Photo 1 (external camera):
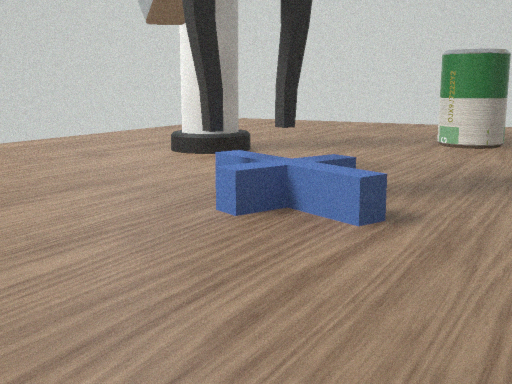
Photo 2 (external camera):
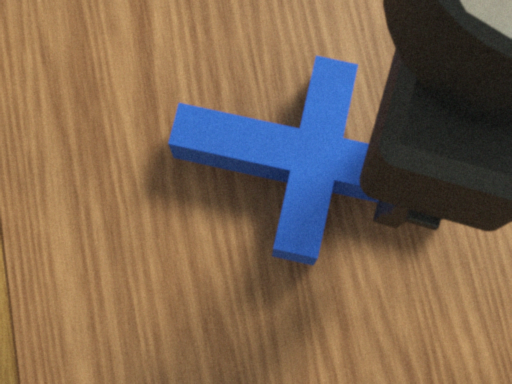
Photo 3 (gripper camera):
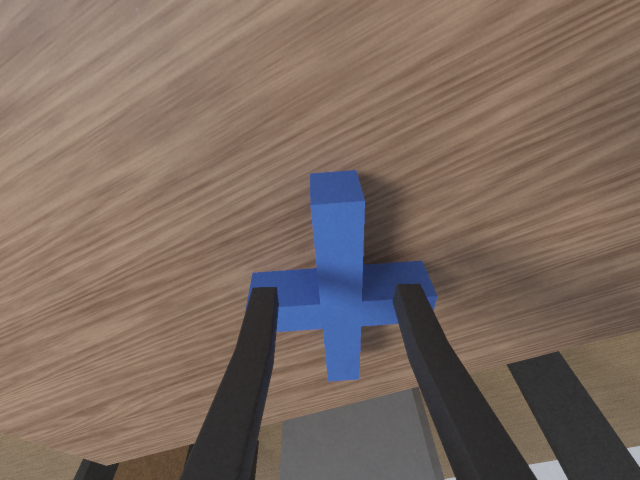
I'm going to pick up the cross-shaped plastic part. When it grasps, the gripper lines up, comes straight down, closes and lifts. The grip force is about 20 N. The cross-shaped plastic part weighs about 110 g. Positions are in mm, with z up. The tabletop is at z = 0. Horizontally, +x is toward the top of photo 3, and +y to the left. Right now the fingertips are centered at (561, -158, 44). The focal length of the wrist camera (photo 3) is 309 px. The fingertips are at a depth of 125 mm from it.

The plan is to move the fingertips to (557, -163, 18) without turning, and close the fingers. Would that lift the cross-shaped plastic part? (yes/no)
yes

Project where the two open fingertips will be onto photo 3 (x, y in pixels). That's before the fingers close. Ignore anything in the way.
(293, 259) and (391, 257)

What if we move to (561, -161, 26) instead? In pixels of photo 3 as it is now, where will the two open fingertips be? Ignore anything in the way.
(286, 265) and (390, 262)

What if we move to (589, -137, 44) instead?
(208, 245) and (345, 242)

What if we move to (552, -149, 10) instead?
(265, 256) and (357, 255)

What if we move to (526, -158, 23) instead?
(286, 309) and (375, 307)

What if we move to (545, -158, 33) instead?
(282, 300) and (383, 298)

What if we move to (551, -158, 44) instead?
(279, 311) and (390, 309)

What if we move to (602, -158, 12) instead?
(275, 166) and (391, 165)
